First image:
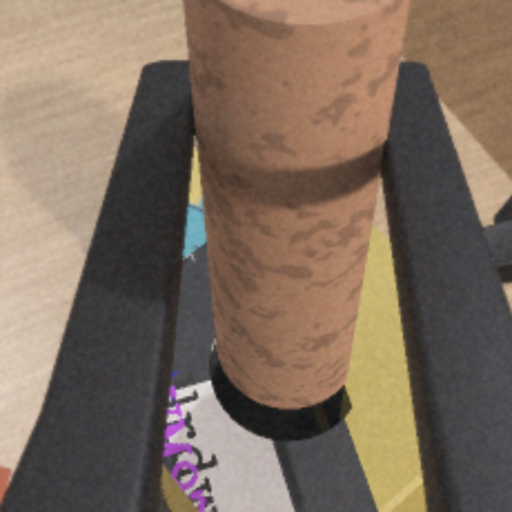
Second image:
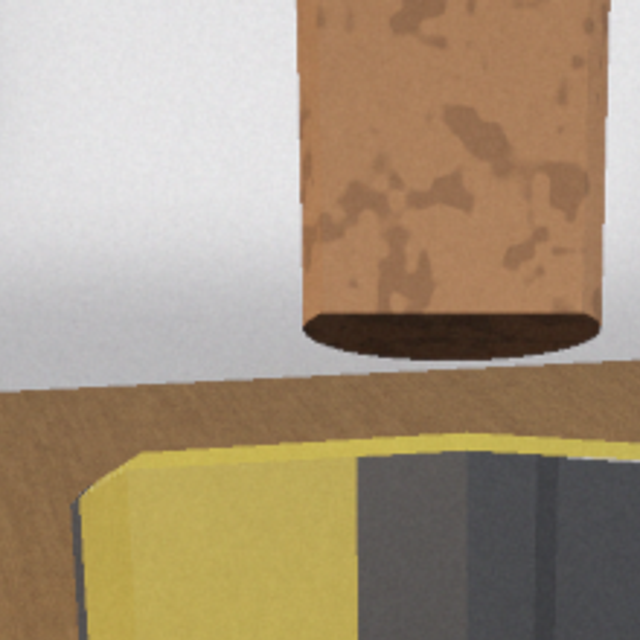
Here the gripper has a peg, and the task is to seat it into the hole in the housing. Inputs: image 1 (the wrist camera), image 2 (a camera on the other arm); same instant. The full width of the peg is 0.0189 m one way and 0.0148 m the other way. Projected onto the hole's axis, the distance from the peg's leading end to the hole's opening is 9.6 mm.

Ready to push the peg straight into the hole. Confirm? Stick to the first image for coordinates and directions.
Yes. It's lined up and straight, so slide it straight in.
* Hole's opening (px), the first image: (286, 365)
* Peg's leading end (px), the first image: (288, 339)
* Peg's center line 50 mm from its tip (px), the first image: (296, 126)
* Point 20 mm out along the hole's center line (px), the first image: (288, 304)
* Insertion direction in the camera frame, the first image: [0.02, 0.55, 0.83]
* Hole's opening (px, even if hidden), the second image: (454, 492)
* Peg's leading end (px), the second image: (452, 331)
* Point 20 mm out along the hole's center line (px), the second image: (455, 145)
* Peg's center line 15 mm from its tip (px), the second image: (452, 60)
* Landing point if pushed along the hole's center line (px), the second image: (451, 492)
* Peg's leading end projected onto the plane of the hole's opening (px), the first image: (287, 366)
